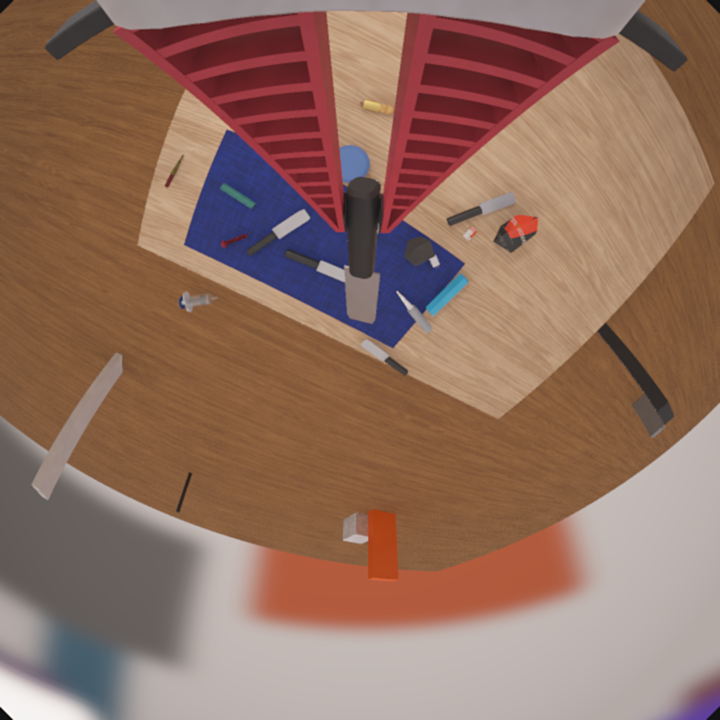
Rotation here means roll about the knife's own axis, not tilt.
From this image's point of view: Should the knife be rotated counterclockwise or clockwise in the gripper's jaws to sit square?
counterclockwise
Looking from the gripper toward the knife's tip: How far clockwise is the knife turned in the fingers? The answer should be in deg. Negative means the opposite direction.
14
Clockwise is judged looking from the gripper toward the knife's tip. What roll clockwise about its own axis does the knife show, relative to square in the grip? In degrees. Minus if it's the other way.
14
